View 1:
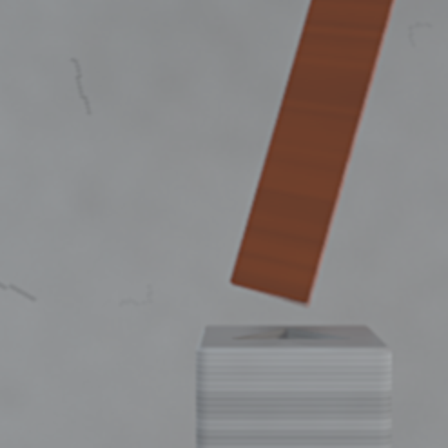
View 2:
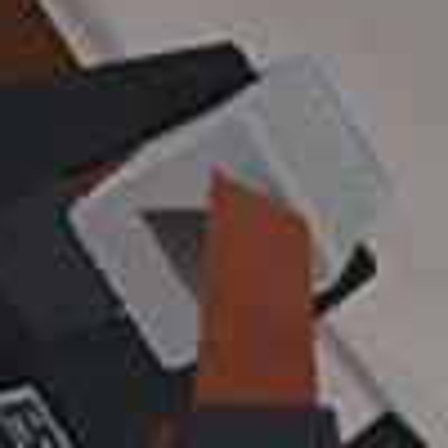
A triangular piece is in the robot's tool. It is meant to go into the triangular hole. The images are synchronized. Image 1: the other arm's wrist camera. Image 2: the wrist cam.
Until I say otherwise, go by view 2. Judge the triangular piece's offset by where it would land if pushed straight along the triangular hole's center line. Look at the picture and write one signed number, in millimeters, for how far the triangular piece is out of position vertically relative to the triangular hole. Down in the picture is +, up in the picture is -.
-3.9 mm

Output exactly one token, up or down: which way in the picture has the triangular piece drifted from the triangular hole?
up

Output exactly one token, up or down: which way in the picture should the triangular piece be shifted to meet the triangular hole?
down

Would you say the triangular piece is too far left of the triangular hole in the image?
No

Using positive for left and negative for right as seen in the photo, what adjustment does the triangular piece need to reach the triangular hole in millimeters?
+4.7 mm

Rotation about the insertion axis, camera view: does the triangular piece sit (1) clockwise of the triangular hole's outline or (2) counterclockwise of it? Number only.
1

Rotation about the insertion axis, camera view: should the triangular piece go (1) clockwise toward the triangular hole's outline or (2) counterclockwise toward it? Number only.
2

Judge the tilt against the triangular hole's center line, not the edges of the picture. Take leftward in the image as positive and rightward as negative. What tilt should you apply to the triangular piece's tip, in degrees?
-14°

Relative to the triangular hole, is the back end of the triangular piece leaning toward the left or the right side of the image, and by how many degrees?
Toward the right side, 14 degrees

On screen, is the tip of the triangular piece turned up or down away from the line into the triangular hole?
up
